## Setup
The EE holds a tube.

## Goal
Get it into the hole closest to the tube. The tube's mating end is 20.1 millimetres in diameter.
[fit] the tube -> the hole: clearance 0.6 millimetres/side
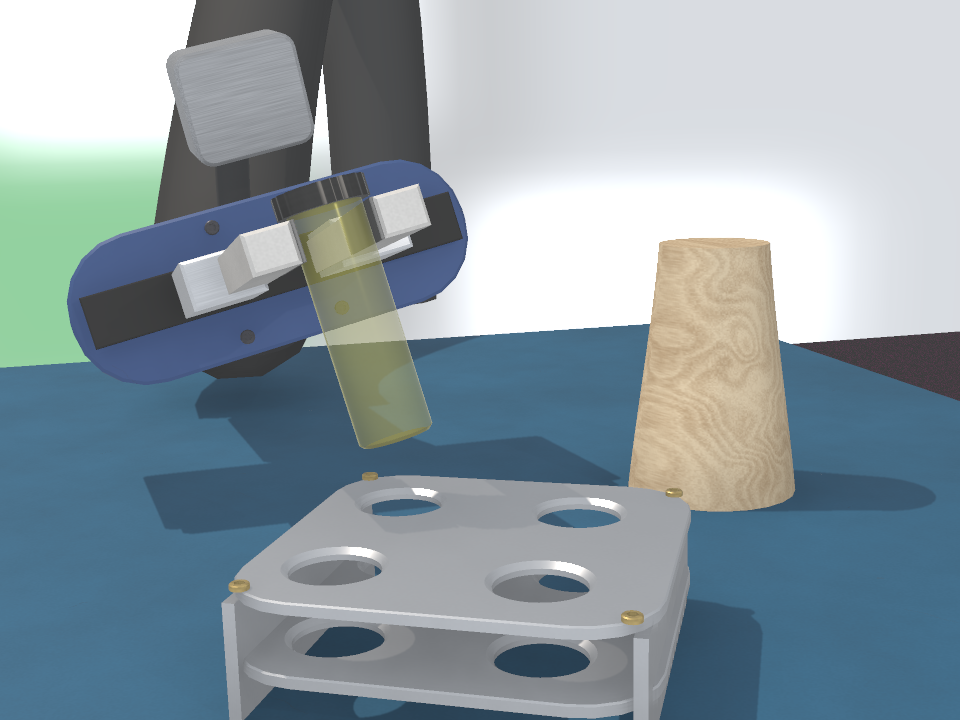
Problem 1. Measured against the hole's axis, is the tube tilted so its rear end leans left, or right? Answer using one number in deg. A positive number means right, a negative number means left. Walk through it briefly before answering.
Bottom at (396, 437)
50 mm back along its center line: (339, 255)
If it were straight, that would be at (389, 248)
The difference has a component of 51.6 px left
At about 3.9 px/mm, that's 51.6 / 3.9 = 13.2 mm
Its rear end leans asin(13.2 / 50) = 15° that way, so its bottom points right
Answer: -15

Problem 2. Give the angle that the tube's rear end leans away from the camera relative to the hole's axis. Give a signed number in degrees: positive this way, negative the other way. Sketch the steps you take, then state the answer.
If it were straight, the tube would be seen about 75° from end-on
It's seen about 83° from end-on
Its rear end leans 83 - 75 = 8° away from the camera, so its bottom points toward the camera
Answer: 8

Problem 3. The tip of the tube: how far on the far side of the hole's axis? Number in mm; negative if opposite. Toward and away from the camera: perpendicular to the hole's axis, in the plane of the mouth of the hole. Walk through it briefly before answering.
Bottom at (396, 437), hole at (400, 501)
Gap along the axis ≈ 17.2 mm
Pushed straight in, it lands at (399, 500)
Its miss has a component of 1.3 px away from the camera
Scale that way ≈ 1.15 px/mm
Offset = 1.3 / 1.15 = 1.1 mm
Answer: 1.1
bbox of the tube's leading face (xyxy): [364, 426, 429, 449]
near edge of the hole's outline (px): (401, 514)
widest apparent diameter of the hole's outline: 81 px
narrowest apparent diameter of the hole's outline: 25 px
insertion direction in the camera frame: [0.02, 0.98, 0.19]
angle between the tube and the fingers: 90°
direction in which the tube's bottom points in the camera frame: [0.30, 0.95, 0.08]
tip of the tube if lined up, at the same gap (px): (398, 438)
